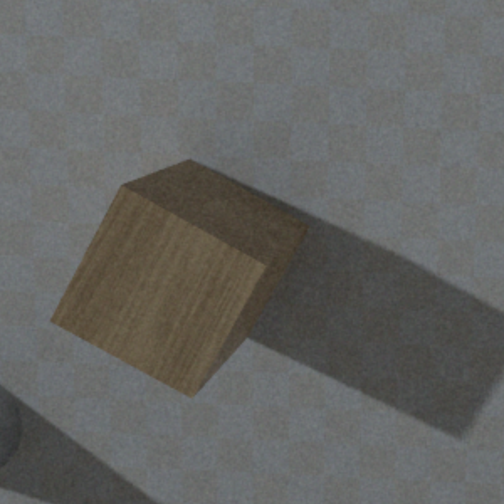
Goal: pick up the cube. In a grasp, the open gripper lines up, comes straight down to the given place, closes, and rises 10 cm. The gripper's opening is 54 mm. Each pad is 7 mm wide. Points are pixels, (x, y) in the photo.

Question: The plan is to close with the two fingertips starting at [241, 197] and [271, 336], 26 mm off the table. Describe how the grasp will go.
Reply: It slips out as the fingers close.
